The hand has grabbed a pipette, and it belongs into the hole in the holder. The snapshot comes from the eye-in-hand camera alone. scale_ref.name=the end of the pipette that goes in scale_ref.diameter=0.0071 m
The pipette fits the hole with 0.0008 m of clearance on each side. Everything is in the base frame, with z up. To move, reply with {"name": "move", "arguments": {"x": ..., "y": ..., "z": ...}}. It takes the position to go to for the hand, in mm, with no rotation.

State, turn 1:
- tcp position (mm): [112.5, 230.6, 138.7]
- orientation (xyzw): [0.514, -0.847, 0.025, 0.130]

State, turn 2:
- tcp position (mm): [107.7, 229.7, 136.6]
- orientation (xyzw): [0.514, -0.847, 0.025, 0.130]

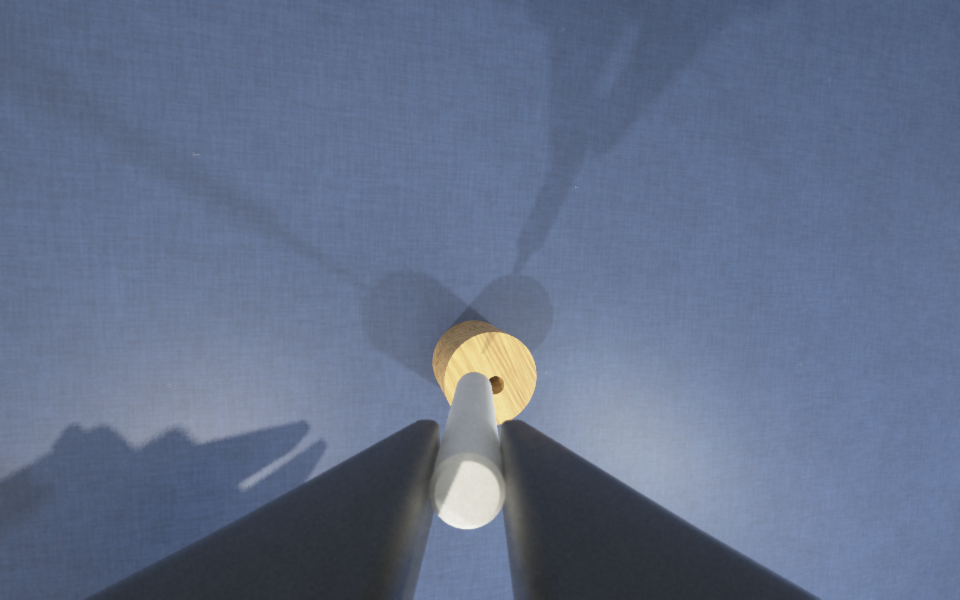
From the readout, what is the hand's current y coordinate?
229.7
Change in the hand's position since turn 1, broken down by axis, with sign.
[-4.8, -0.9, -2.1]
